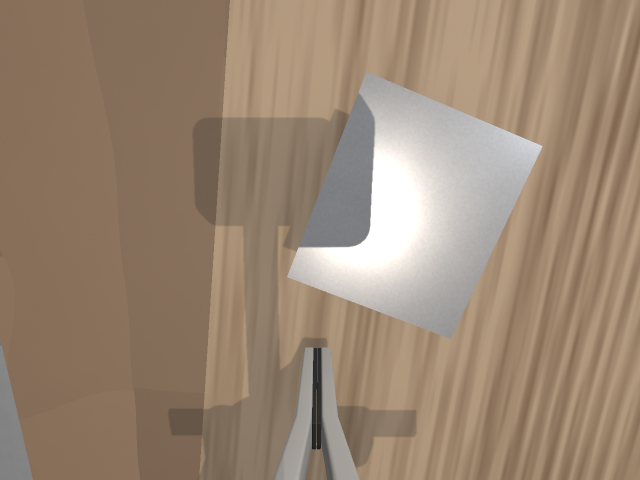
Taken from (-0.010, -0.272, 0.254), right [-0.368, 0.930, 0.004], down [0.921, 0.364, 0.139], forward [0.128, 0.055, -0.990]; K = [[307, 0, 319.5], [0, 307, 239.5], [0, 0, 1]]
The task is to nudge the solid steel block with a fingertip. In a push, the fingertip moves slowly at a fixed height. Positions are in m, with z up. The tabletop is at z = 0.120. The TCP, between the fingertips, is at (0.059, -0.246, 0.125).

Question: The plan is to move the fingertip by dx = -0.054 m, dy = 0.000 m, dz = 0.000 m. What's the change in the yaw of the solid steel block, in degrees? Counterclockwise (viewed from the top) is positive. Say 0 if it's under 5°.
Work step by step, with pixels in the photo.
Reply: The push goes from (317, 361) to (362, 251).
In the photo, it goes mostly up.
The center of mass is at (392, 210). Projected to the push's height, it's at (382, 208).
The push's line passes through the center of mass.
Pushing up, through the center of mass, slides it with almost no turn.
Answer: 0
